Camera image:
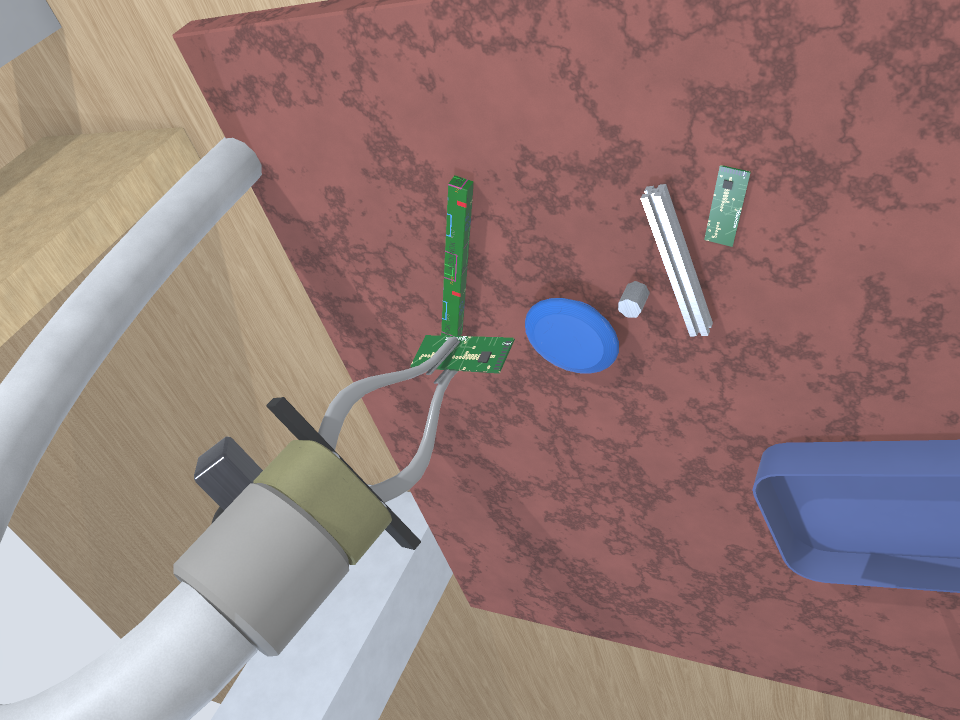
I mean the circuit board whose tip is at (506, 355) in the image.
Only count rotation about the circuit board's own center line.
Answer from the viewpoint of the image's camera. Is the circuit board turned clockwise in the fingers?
no
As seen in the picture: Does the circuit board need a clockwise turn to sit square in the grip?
yes
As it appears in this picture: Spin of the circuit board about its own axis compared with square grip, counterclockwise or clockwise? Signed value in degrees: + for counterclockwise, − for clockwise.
15
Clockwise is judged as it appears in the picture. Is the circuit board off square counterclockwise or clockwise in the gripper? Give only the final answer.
counterclockwise
